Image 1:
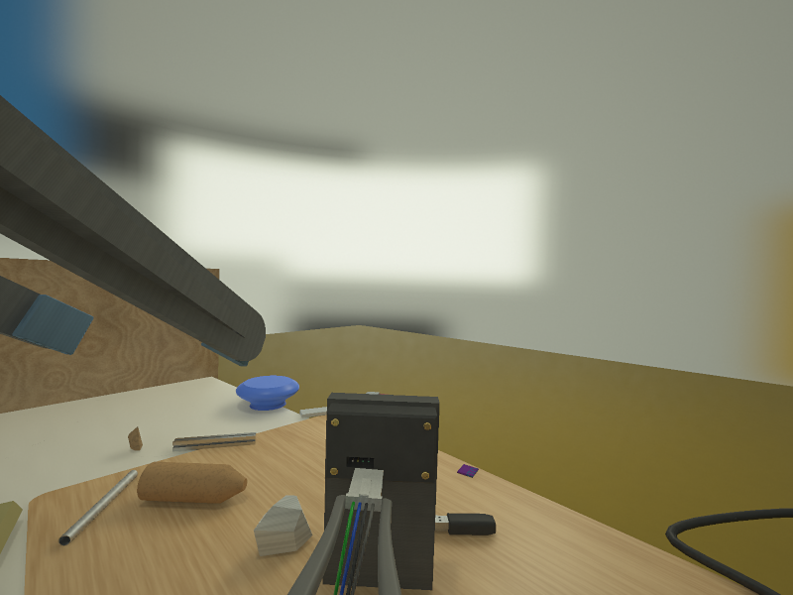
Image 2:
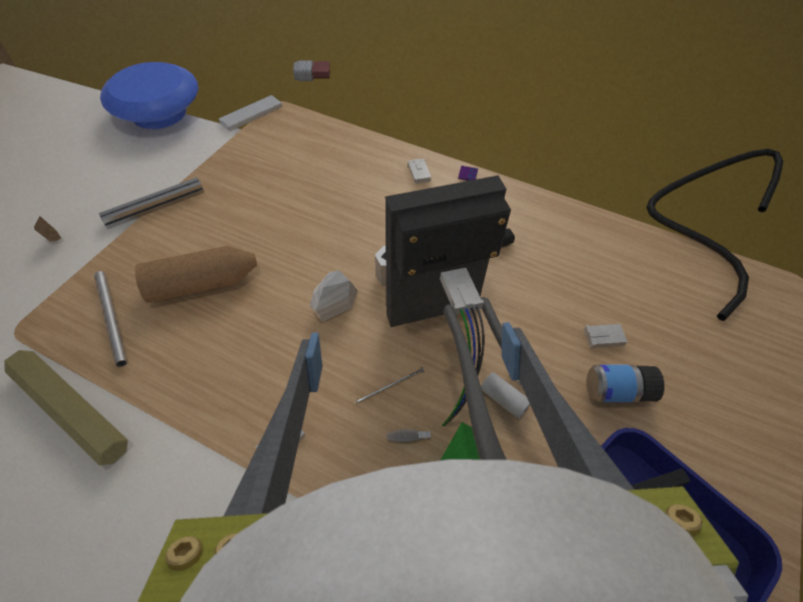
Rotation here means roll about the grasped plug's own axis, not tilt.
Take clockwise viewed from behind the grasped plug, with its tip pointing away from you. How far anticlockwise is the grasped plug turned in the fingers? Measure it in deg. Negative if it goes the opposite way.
0

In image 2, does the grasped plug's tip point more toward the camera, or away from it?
away
